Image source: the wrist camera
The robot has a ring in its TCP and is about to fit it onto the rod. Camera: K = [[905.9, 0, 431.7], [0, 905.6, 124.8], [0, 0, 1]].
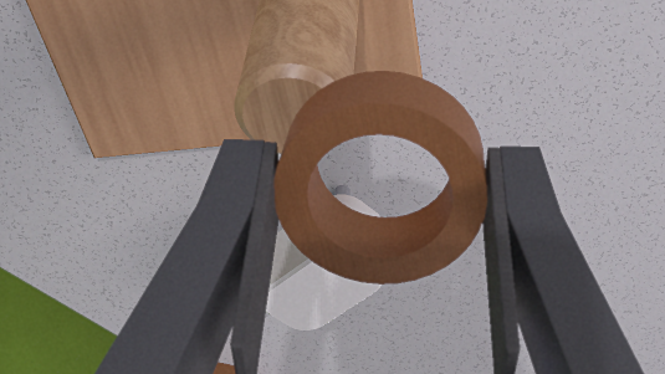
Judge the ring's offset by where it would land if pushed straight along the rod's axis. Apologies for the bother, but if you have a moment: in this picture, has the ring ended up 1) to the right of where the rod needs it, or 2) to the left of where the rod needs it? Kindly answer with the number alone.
1

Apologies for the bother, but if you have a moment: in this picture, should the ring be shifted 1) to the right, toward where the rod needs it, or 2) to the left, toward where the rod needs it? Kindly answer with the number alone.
2

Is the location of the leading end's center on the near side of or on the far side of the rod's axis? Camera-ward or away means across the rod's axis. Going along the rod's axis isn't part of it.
Near side

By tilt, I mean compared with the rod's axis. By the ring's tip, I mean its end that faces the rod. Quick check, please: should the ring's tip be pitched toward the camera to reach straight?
Yes

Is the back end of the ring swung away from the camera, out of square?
No

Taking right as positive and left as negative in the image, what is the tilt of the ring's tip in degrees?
3°
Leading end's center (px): [384, 160]
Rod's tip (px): [291, 117]
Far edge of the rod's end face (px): [289, 154]
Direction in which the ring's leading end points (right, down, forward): [0.01, -0.47, 0.88]
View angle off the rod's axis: 38°
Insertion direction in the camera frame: [-0.02, -0.61, 0.79]
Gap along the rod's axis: 18.9 mm
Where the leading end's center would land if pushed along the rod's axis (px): [386, 99]
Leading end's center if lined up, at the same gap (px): [281, 179]
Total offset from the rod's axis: 19.7 mm
